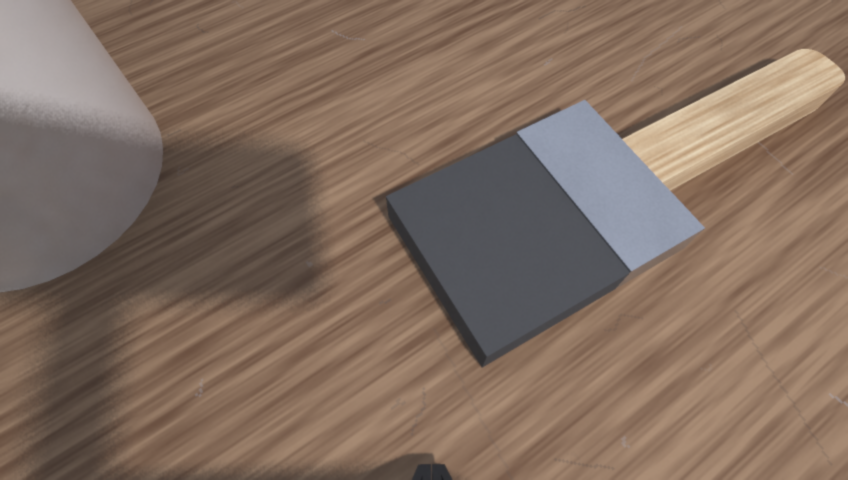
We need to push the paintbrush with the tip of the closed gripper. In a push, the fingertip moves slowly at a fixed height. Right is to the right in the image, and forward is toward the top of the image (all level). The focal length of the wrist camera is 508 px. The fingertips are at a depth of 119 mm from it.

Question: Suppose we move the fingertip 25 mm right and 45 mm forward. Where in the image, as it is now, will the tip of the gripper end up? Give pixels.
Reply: (521, 293)

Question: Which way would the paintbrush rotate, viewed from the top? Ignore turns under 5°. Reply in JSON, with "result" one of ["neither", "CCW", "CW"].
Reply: {"result": "neither"}

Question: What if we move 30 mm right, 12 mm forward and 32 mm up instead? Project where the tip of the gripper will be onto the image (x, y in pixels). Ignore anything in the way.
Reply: (594, 398)

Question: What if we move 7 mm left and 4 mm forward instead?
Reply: (403, 457)

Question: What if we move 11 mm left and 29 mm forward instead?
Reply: (388, 352)
